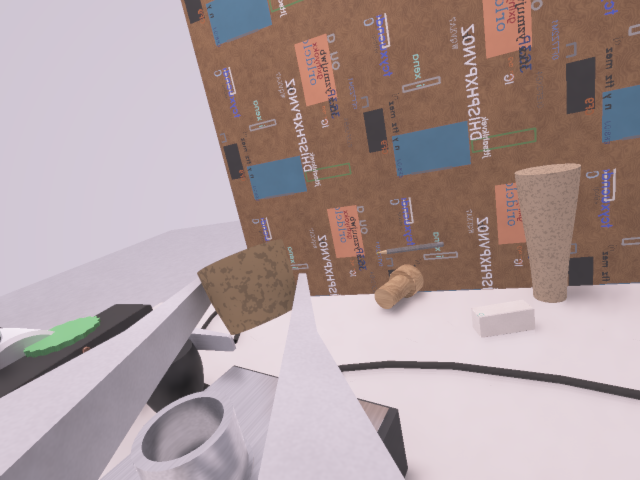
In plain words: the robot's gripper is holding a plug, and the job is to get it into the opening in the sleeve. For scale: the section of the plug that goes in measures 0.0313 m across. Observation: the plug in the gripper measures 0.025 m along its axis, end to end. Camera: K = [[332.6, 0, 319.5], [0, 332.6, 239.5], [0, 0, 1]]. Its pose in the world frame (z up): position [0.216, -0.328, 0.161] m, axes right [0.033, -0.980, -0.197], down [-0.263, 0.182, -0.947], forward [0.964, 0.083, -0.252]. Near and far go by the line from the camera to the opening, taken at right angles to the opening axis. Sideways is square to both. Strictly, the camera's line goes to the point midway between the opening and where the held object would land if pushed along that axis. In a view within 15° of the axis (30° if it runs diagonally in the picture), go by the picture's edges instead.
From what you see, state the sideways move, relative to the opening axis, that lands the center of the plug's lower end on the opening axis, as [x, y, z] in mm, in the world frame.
[-1.6, 43.9, 0.0]
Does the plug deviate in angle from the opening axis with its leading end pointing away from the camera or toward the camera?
Toward
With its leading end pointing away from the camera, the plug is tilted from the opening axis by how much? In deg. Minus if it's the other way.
-21.0
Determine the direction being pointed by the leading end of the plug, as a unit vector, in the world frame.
[-0.29, -0.22, -0.93]
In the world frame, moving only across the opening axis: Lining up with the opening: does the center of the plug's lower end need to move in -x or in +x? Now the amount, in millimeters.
-x, 2 mm
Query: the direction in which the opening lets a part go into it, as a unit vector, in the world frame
[0.00, 0.00, -1.00]
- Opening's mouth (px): [184, 425]
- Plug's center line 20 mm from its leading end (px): [245, 268]
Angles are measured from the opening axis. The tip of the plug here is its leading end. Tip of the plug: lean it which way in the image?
Left
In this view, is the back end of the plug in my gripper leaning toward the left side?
Yes
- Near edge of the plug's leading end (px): [272, 319]
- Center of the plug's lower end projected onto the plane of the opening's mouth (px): [290, 407]
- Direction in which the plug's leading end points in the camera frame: [0.39, 0.92, -0.06]
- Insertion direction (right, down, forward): [0.20, 0.95, 0.25]
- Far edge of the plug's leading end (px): [261, 317]
